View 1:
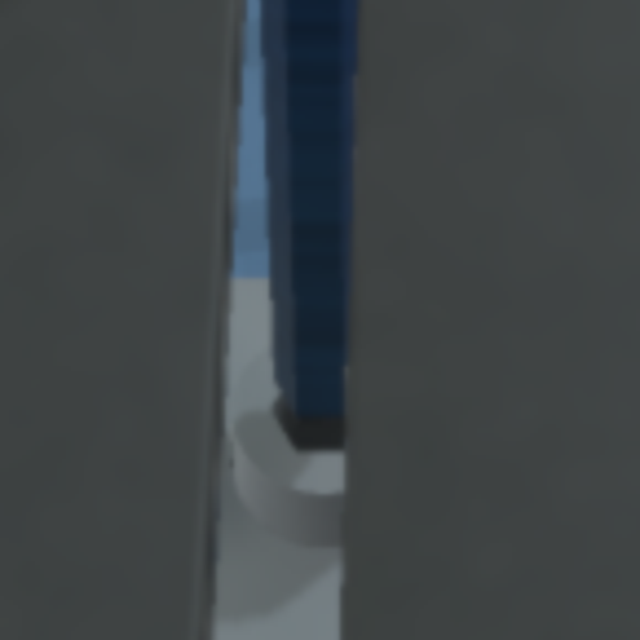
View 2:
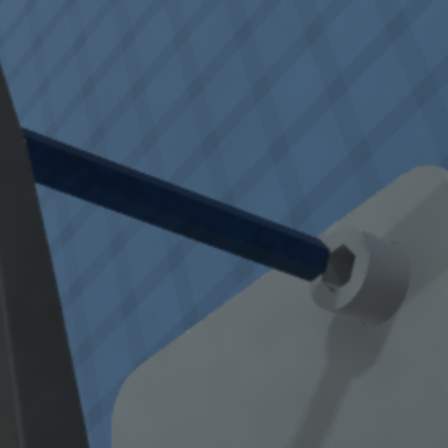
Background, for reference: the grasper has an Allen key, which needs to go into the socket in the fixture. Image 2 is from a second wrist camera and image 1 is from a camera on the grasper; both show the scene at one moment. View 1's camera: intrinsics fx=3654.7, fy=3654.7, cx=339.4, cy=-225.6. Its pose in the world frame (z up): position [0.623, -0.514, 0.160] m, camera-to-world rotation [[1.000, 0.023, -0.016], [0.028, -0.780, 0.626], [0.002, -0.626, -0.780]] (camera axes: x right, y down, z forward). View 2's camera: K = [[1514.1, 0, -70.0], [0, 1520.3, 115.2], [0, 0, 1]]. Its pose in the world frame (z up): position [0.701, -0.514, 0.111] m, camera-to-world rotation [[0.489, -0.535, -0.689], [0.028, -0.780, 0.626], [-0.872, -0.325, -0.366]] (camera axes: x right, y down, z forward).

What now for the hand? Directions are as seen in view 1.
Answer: It's lined up and straight, so slide it straight in.
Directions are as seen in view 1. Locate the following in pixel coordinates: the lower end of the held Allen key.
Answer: [321, 382]
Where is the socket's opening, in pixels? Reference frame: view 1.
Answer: [324, 409]
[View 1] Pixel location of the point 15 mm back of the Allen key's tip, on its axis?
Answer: [318, 182]
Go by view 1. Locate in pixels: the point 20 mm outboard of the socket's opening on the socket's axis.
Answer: [323, 140]
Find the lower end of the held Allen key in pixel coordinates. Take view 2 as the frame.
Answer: [317, 261]
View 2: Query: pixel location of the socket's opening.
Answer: [338, 268]
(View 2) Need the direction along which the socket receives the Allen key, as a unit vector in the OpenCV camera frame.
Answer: [0.87, 0.33, 0.37]
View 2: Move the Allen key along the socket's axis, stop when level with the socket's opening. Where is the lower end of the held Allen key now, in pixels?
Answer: [337, 268]
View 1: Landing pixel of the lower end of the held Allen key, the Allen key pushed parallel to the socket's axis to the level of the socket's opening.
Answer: [321, 409]
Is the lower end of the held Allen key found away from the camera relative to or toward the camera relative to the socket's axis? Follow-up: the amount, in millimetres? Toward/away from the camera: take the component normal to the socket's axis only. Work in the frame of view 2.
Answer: 0.1 mm away
